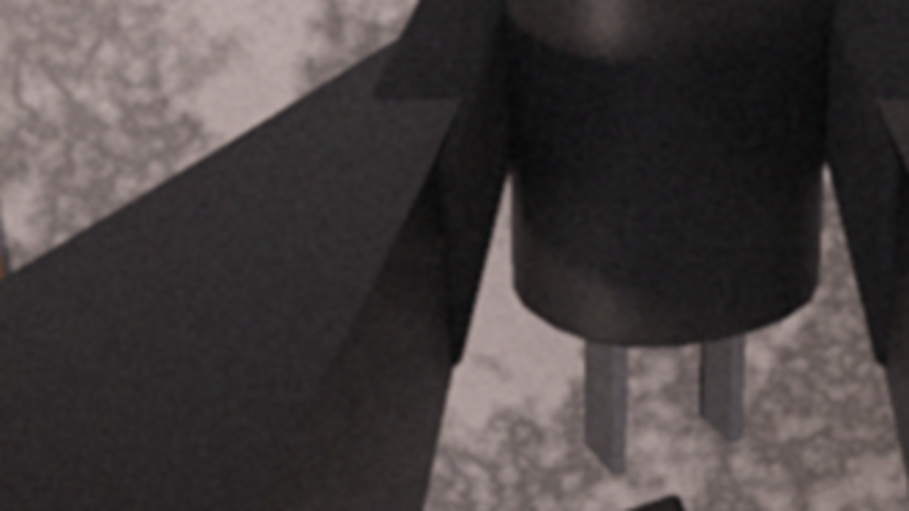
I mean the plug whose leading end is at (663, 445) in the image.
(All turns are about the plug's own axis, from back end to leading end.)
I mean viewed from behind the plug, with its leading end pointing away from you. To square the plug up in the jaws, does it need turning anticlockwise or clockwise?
Clockwise
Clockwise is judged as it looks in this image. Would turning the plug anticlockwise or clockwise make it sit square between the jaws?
Clockwise
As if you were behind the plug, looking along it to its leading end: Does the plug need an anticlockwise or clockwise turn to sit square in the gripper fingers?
Clockwise
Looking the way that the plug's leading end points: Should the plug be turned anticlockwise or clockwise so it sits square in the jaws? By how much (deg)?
Clockwise, 27.9 degrees
